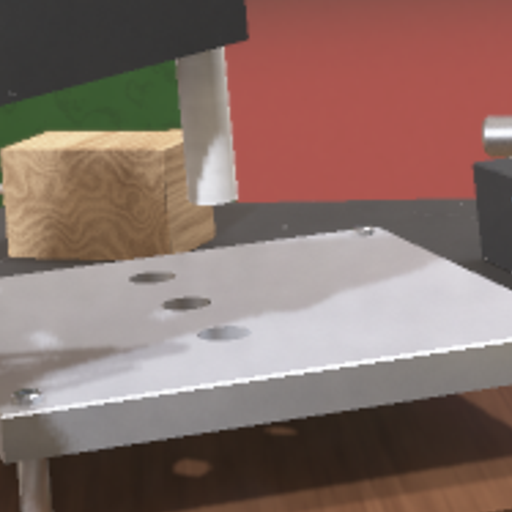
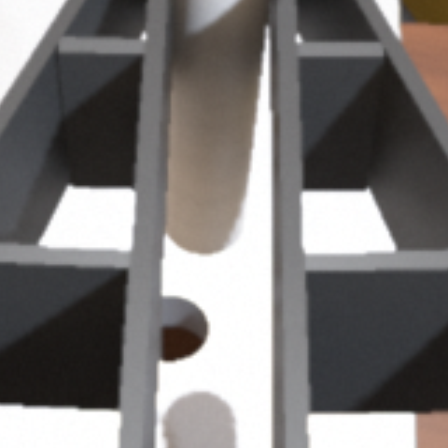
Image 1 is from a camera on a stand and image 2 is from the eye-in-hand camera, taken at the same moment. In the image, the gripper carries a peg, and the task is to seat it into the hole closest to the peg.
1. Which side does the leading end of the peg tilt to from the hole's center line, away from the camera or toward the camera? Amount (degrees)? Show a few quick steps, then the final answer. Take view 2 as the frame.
If it were straight, the peg would be seen about 35° from end-on
It's seen about 34° from end-on
Its back end leans 35 - 34 = 1° toward the camera, so its leading end points away from the camera
So: Away, 1°

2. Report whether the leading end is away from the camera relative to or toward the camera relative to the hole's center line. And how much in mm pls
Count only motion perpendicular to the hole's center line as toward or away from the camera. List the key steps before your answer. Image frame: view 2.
View 2: leading end at (203, 222), hole at (169, 328)
View 1: leading end at (212, 198), hole at (224, 333)
Let g be the gap along the axis, d the offset away from view 2's camera, and s the offset to the right in view 2
s ≈ 3.9 mm
In view 2 it looks 11.2 mm out along the axis: 0.51 g + 0.86 d - 0.02 s = 11.2
In view 1 it looks 22.2 mm out along the axis: 0.97 g + 0.08 d - 0.23 s = 22.2
Solving: g = 23.9 mm, d = -1.1 mm
So: Toward, 1.1 mm
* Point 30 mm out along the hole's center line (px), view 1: (208, 159)
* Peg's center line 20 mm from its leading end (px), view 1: (202, 83)
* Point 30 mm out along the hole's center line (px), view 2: (165, 179)
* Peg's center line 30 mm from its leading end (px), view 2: (218, 38)
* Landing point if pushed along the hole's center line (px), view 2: (202, 337)
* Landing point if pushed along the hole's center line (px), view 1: (226, 339)
